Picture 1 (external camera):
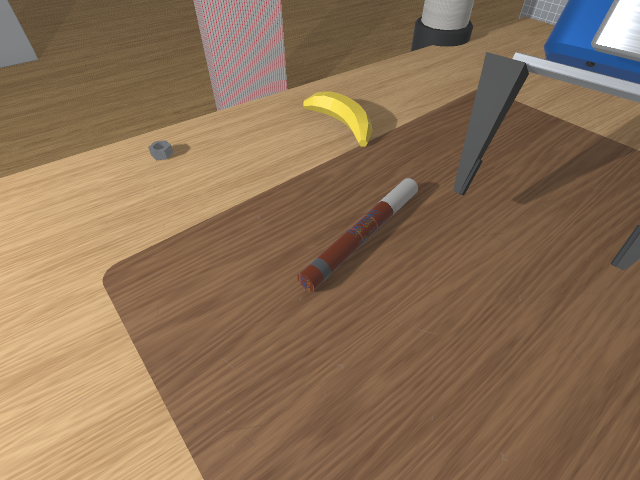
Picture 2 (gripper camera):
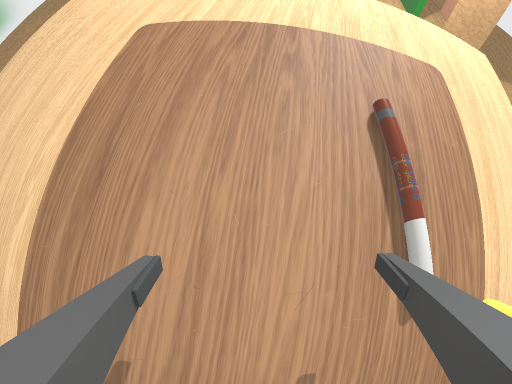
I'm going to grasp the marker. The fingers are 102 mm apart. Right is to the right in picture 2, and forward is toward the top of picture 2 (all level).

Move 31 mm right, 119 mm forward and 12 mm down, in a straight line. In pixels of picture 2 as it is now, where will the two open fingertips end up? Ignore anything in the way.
(237, 86) and (373, 94)

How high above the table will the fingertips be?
24 mm

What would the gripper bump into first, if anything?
Nothing

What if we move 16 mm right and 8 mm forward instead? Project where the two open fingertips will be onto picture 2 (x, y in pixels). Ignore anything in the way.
(195, 247) and (400, 241)

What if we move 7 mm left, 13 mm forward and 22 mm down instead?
(166, 242) and (344, 242)

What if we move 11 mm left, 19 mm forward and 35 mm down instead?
(167, 236) and (330, 237)
